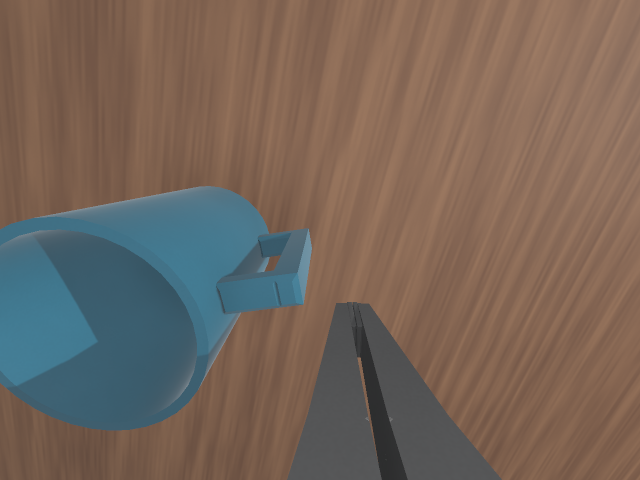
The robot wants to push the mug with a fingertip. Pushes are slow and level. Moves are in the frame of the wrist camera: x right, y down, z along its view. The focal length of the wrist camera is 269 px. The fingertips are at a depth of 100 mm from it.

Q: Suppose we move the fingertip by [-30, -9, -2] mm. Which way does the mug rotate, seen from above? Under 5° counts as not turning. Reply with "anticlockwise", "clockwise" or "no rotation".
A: anticlockwise

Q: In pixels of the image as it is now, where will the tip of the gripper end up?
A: [271, 292]

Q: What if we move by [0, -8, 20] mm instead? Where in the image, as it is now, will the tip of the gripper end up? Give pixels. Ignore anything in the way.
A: [346, 285]

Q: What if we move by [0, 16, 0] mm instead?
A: [351, 358]

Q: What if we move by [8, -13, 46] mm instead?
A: [356, 267]

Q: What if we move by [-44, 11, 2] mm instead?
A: [236, 344]

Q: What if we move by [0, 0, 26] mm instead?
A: [345, 300]

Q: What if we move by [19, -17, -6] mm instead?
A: [408, 271]

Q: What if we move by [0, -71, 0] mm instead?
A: [351, 125]

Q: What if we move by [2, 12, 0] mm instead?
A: [358, 347]
